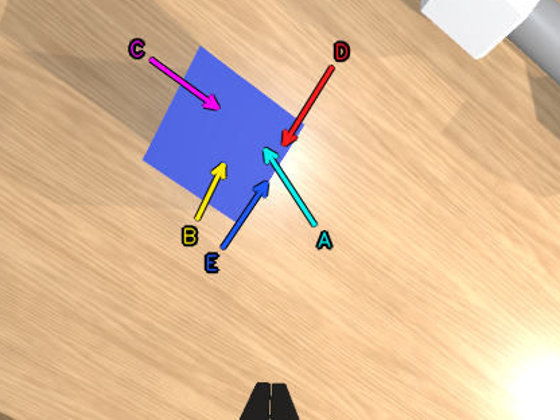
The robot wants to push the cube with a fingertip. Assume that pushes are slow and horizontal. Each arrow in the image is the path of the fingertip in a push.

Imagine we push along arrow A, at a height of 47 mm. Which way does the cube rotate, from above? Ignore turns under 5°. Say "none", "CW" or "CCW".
CCW
